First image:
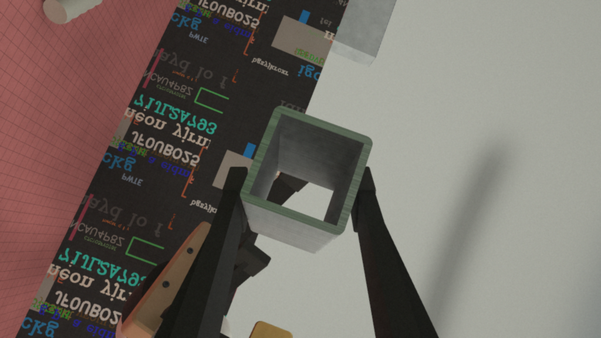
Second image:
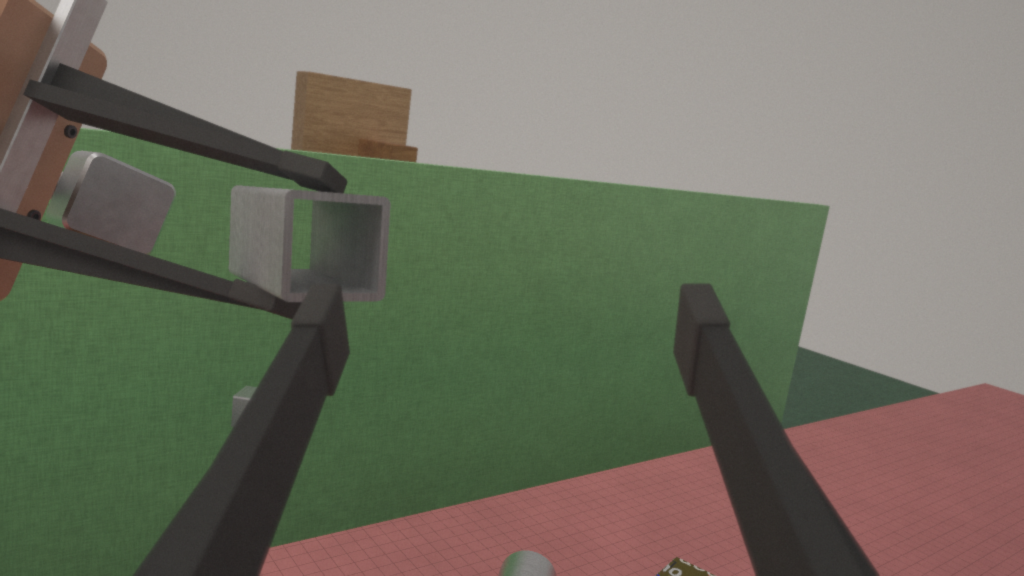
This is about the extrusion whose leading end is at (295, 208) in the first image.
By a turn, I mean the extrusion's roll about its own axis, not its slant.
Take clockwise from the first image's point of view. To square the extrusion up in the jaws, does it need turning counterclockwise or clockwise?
counterclockwise
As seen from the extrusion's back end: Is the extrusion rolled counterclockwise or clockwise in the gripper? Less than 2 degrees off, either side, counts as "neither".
clockwise
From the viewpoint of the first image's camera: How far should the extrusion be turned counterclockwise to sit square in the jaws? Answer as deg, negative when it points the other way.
+20
